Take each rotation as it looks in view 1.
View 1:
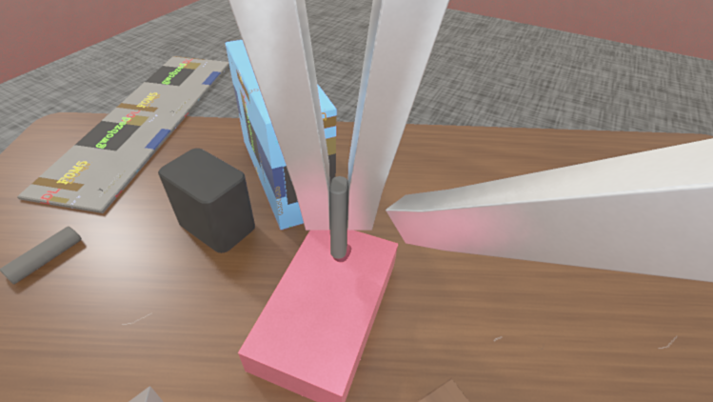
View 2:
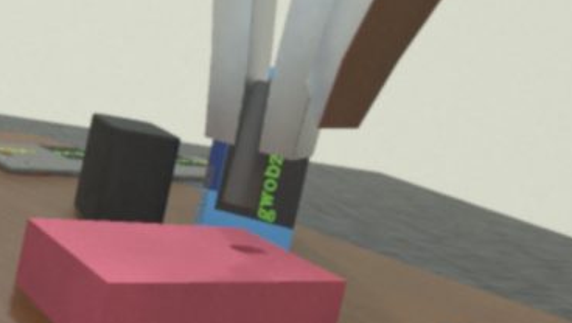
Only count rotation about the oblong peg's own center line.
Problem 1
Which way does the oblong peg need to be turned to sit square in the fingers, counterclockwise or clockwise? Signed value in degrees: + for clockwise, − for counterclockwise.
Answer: -7
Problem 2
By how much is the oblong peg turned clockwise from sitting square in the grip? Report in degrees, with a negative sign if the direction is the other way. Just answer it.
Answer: 7
